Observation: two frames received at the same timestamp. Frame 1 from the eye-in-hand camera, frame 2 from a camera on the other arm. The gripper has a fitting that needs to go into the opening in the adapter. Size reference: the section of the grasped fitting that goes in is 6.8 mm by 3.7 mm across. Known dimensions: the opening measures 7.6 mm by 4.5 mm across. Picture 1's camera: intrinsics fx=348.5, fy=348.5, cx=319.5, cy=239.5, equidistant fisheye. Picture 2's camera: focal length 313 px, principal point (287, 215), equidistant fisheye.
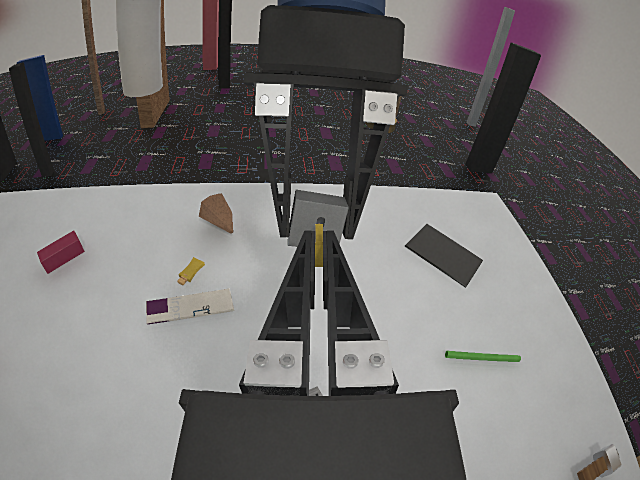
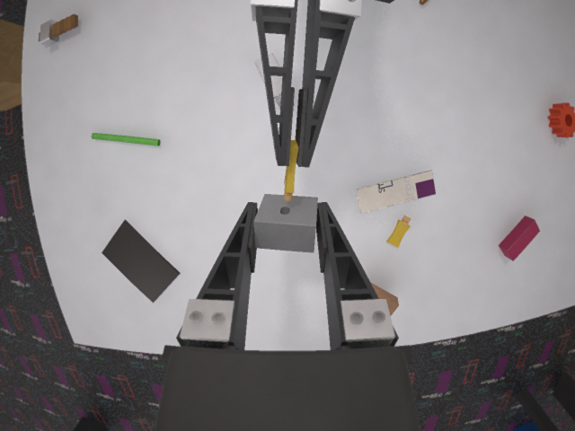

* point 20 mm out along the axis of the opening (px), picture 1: (323, 240)
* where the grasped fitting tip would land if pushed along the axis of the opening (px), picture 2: (287, 210)
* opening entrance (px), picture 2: (285, 210)
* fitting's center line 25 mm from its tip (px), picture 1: (319, 253)
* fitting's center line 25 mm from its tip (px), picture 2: (292, 148)
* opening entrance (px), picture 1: (320, 223)
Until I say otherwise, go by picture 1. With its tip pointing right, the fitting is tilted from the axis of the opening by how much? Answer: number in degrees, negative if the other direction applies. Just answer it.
+3.9
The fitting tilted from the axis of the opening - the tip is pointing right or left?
right
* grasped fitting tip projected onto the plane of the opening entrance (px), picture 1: (318, 223)
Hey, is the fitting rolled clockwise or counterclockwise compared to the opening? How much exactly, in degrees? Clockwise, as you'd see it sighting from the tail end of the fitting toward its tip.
counterclockwise, 10.9 deg
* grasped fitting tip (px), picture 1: (319, 229)
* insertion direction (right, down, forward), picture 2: [-0.02, 0.86, 0.51]
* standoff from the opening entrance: 7 mm
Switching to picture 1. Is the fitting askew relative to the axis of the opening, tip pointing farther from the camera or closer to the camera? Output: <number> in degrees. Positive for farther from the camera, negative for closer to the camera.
-0.3
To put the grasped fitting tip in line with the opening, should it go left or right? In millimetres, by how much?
right, 1 mm
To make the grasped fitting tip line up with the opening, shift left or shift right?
right
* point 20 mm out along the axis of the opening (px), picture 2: (285, 173)
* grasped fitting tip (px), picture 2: (287, 198)
